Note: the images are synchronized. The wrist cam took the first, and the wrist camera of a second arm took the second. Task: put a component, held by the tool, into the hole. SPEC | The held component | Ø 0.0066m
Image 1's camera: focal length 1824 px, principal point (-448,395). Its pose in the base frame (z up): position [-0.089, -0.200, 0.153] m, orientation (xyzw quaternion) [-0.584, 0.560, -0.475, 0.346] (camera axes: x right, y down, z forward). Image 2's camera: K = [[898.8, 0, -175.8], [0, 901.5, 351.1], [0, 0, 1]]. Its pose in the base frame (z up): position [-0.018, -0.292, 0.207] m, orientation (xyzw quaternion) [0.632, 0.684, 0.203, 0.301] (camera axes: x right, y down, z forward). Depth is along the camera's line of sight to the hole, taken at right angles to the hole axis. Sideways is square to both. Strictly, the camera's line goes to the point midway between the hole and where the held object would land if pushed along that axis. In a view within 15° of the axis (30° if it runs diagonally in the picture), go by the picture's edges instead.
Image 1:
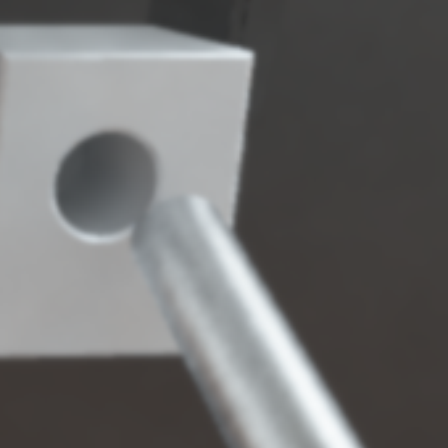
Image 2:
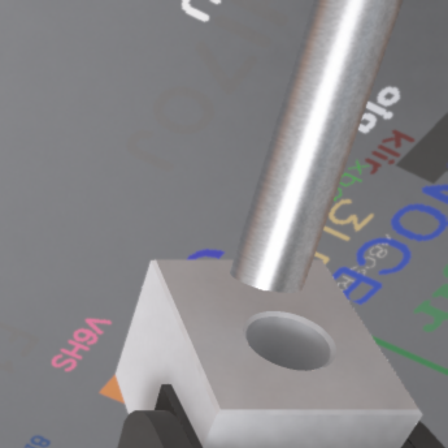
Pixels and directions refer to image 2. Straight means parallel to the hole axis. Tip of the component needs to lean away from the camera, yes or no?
Yes
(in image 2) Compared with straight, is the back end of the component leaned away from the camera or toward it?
Away from the camera
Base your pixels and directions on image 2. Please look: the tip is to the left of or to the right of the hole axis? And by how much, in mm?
4.1 mm left
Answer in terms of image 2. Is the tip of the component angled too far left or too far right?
Too far right
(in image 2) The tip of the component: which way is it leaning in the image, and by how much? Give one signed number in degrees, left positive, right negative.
-5°
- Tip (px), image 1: (176,236)
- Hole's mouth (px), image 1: (107,185)
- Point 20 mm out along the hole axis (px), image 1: (228,245)
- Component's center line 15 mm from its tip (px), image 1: (240,352)
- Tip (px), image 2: (266,279)
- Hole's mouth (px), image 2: (289,339)
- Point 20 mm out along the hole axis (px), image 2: (374,164)
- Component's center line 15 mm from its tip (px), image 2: (317,123)
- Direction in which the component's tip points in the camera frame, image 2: [-0.09, 0.90, 0.43]
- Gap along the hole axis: 5.5 mm
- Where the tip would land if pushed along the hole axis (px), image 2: (247,322)
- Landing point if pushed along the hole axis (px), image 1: (145,220)
